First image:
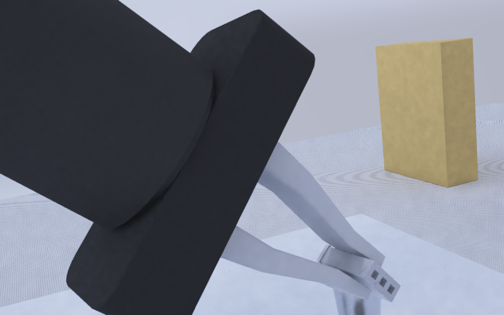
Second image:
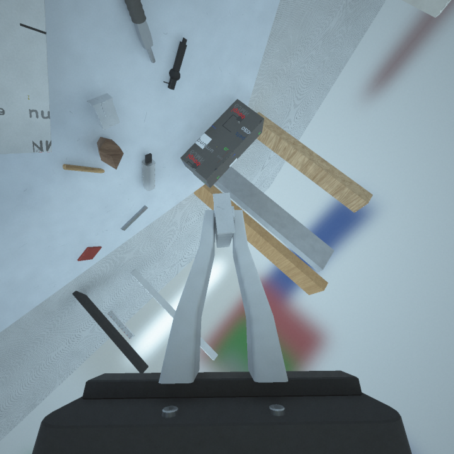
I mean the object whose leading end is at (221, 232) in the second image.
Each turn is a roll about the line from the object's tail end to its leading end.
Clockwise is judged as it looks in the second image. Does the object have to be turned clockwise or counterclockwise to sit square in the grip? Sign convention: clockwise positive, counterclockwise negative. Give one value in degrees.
7
